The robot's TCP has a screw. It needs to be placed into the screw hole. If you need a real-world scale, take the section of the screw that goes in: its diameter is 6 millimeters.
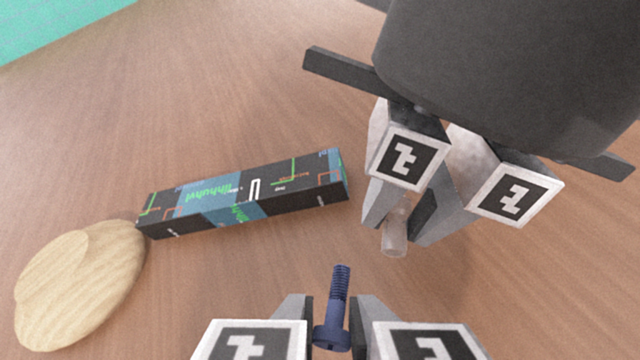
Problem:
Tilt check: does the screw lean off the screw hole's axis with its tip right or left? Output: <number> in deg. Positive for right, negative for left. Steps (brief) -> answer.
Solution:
Tip at (342, 267)
20 mm back along its center line: (332, 331)
If it were straight, that would be at (332, 333)
The difference has a component of 1.3 px right
At about 3.37 px/mm, that's 1.3 / 3.37 = 0.4 mm
Its back end leans asin(0.4 / 20) = 1° that way, so its tip points left
Answer: -1

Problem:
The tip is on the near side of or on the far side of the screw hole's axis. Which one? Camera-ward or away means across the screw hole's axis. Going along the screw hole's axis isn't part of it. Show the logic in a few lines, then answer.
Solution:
Tip at (342, 267), screw hole at (393, 253)
Gap along the axis ≈ 11.9 mm
Pushed straight in, it lands at (347, 235)
Its miss has a component of 11.1 px to the near side
Scale that way ≈ 0.98 px/mm
Offset = 11.1 / 0.98 = 11.3 mm
Answer: Near side

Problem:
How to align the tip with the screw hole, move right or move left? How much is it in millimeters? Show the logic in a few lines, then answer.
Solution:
Tip at (342, 267), screw hole at (393, 253)
Gap along the axis ≈ 11.9 mm
Pushed straight in, it lands at (347, 235)
Its miss has a component of 48.0 px left
Scale that way ≈ 2.74 px/mm
Offset = 48.0 / 2.74 = 17.5 mm
Answer: 17.5 mm right

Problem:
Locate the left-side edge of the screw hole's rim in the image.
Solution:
(384, 251)

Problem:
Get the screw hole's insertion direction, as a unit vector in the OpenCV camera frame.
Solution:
[0.20, -0.83, 0.52]

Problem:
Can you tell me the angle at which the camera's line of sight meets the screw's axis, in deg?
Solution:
66

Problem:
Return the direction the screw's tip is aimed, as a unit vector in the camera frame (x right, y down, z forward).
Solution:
[0.19, -0.74, 0.64]
